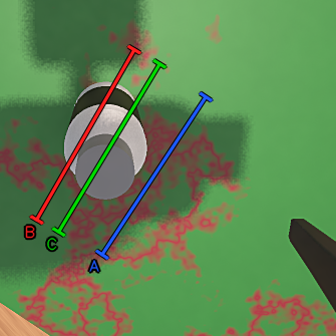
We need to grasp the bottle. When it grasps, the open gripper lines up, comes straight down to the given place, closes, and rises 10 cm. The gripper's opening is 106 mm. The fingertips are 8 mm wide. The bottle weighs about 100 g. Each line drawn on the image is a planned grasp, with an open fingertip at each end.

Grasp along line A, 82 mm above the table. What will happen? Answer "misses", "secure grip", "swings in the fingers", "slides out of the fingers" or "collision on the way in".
misses
